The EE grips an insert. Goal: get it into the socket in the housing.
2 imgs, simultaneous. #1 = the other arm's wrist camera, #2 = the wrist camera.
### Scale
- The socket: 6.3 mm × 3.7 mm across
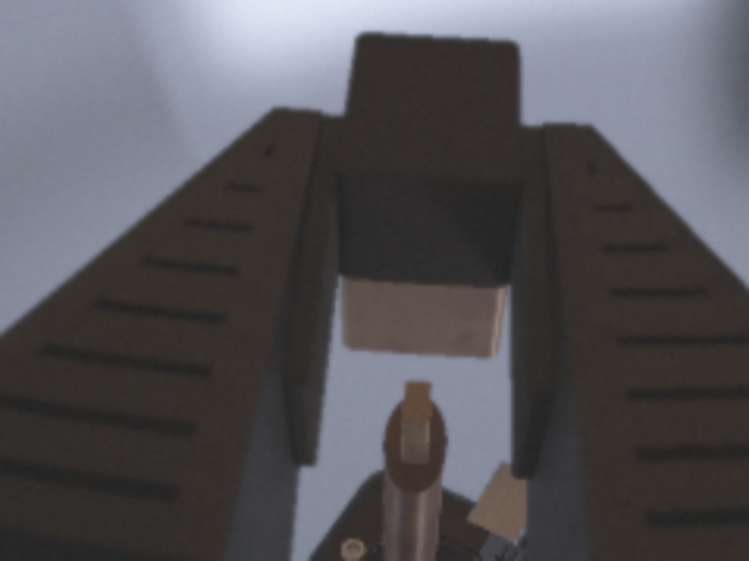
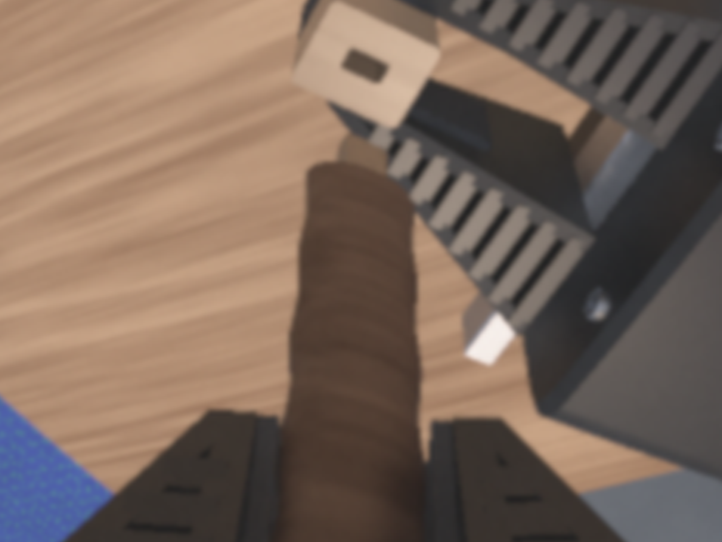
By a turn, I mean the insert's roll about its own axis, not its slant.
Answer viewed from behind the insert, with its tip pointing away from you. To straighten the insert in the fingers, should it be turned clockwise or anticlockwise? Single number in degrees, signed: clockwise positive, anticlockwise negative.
-26
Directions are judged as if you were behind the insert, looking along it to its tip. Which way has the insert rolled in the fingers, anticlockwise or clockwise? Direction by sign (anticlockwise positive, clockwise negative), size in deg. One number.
-26
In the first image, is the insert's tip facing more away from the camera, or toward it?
toward
